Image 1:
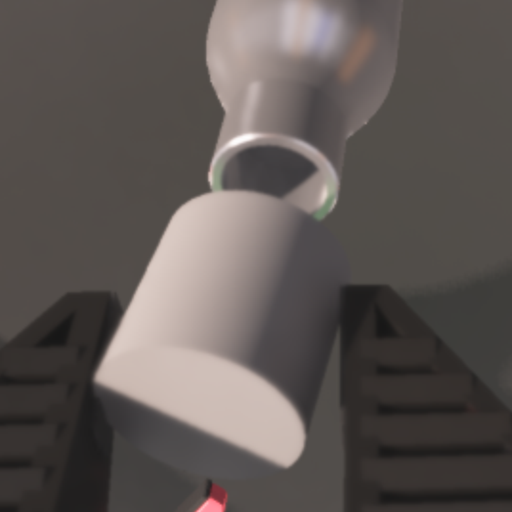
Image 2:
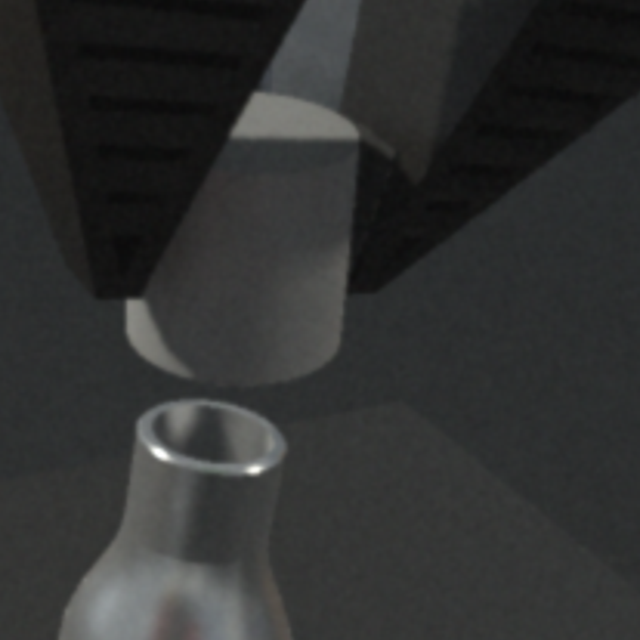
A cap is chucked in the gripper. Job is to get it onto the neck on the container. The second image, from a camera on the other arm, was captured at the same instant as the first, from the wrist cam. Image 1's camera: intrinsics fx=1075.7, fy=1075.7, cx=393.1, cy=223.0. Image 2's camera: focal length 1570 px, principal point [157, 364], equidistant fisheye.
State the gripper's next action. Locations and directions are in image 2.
Swing the cap's back end 5 degrees right and 5 degrees away from the camera, pivoting on its leading end. Then guide it straight on.
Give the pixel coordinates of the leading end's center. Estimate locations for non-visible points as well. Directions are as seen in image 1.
[259, 259]
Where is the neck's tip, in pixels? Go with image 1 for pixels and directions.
[273, 186]
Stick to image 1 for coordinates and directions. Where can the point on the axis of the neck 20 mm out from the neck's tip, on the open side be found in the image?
[248, 304]
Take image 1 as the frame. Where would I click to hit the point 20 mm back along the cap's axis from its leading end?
[206, 396]
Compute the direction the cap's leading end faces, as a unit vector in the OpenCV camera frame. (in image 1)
[0.19, -0.69, 0.70]
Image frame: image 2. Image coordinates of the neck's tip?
[212, 433]
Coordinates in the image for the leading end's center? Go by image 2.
[233, 332]
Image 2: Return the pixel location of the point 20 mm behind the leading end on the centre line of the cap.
[244, 155]
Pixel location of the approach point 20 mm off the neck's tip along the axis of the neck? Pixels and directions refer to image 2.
[240, 263]
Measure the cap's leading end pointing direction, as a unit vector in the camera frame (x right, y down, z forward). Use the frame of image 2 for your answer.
[-0.03, 0.87, 0.50]
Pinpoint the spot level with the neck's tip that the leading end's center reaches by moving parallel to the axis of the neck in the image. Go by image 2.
[215, 436]
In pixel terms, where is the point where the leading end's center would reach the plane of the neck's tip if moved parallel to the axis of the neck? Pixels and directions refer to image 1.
[274, 189]
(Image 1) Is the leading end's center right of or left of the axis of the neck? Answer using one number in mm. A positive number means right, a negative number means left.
0
